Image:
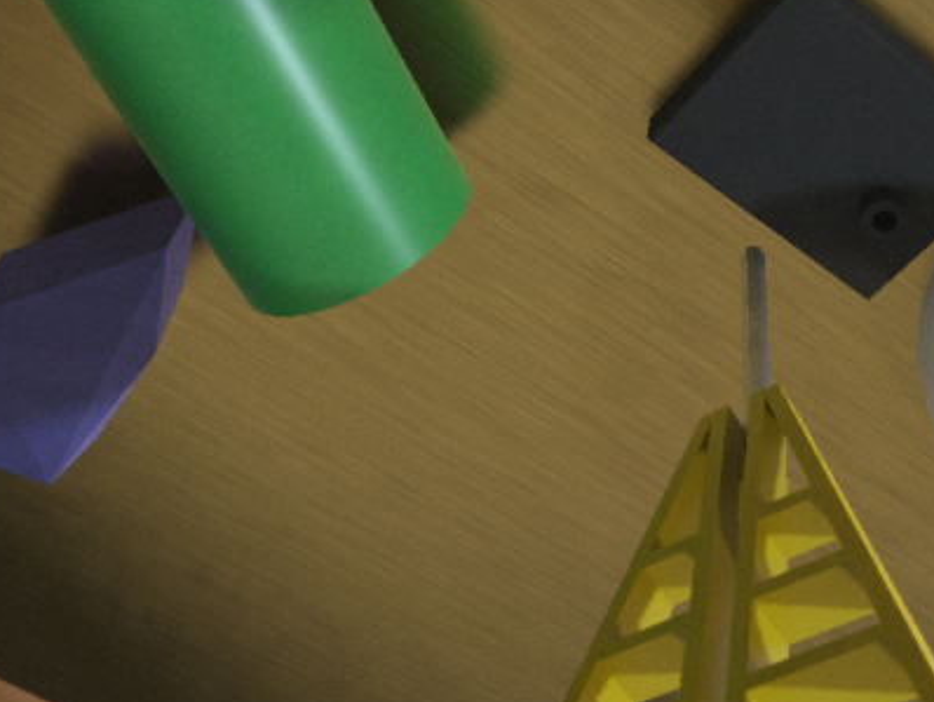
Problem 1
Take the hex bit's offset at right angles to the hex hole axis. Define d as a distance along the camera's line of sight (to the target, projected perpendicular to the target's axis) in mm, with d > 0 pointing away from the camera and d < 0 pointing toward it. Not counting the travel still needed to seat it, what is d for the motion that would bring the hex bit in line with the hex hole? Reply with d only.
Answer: 2
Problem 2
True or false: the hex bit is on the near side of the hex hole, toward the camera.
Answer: True
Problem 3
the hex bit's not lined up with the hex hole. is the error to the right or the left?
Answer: to the left
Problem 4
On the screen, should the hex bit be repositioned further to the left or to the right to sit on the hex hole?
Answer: It should be repositioned further to the right.
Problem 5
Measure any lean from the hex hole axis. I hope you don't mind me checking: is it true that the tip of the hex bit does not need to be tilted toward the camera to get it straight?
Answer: Yes
